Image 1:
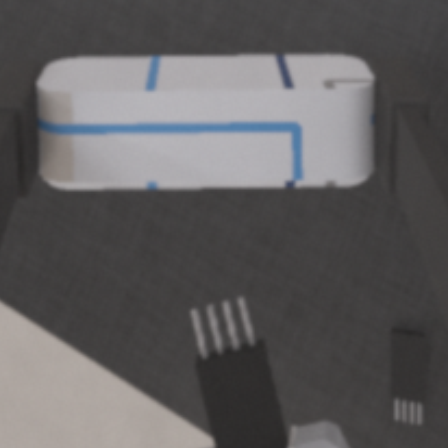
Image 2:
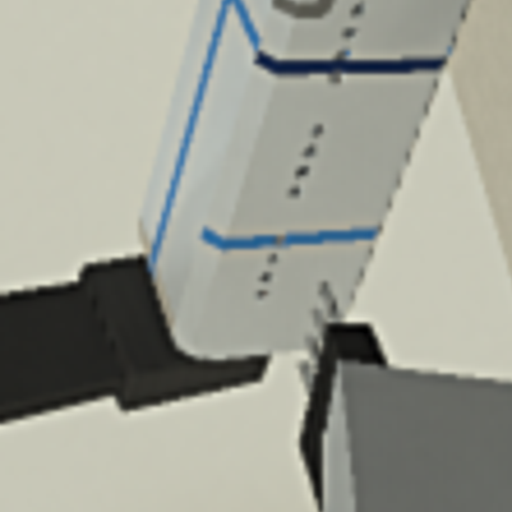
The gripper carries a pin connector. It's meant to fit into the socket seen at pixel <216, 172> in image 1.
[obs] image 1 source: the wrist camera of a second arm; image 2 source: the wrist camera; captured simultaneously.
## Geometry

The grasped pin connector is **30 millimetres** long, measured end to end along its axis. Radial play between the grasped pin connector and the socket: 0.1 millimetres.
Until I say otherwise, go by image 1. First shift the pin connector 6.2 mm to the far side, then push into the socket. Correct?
No. Swing the pin connector's tail end 14 degrees left and 10 degrees to the far side, pivoting on its leading end. Then make that move, and push it straight in.
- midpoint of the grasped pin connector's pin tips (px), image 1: [217, 303]
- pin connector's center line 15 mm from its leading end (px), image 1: [241, 401]
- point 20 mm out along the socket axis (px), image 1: [217, 291]
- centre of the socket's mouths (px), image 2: [307, 162]
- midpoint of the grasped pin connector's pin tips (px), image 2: [312, 326]
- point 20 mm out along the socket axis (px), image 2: [386, 330]
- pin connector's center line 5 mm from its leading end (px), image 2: [326, 364]
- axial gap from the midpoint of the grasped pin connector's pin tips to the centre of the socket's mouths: 18.7 mm
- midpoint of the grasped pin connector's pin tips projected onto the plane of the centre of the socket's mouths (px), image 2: [244, 166]
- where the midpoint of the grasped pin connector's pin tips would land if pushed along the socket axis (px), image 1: [216, 188]

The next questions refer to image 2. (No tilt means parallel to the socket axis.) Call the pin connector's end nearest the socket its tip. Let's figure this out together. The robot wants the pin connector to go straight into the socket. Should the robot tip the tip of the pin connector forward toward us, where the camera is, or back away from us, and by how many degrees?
Forward toward us, 17 degrees.

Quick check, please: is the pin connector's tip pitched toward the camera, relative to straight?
No

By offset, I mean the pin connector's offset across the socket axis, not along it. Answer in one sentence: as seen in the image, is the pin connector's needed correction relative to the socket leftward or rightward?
Its needed correction is rightward.
